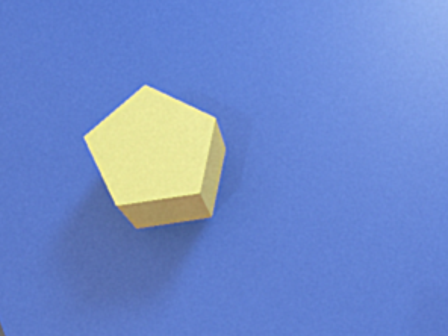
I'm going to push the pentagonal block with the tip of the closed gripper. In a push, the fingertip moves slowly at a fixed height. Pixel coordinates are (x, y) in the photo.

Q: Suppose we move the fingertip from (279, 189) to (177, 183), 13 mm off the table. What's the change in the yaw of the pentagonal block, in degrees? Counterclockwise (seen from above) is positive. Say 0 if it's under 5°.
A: -27
